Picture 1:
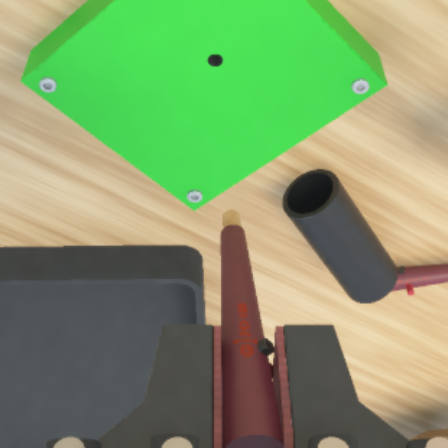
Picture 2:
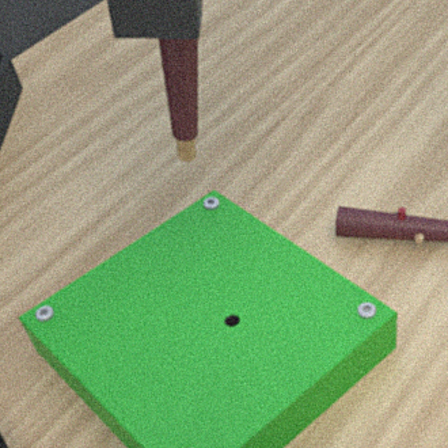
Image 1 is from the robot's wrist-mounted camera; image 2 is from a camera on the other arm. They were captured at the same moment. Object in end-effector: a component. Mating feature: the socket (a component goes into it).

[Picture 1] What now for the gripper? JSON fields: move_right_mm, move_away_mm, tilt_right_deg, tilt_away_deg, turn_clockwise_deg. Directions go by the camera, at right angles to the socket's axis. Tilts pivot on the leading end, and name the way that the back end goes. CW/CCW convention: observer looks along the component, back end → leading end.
{"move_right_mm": -3.4, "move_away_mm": -1.2, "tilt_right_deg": -3, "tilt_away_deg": 8, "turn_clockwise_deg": 0}
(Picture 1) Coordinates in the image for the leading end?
(231, 216)
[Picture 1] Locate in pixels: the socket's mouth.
(215, 60)
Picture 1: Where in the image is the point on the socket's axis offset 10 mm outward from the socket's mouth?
(215, 82)
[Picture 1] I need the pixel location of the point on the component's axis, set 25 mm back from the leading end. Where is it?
(239, 303)
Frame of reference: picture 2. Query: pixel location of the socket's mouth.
(232, 320)
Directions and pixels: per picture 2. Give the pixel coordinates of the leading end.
(186, 156)
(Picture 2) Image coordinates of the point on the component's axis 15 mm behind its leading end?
(182, 92)
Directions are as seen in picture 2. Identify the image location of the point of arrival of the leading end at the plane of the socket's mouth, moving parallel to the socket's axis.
(227, 331)
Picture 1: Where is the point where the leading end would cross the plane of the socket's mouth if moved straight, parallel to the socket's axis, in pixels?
(228, 63)
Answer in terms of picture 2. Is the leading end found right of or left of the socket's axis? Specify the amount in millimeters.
1.8 mm left
